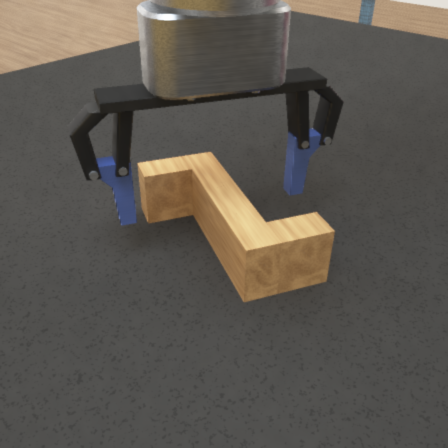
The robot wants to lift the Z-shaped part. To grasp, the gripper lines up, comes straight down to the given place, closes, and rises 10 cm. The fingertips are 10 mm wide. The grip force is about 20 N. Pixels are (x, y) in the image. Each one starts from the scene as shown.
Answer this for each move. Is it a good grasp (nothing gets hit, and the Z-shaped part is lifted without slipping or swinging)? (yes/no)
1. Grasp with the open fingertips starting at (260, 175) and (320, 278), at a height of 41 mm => no
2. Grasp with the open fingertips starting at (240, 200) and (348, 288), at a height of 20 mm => no
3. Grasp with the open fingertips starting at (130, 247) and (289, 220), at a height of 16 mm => yes
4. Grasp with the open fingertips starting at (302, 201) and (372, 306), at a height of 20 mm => no
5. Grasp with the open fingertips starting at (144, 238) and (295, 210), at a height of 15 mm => yes
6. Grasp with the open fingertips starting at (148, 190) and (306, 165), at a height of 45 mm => no
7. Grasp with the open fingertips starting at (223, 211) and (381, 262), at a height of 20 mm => no
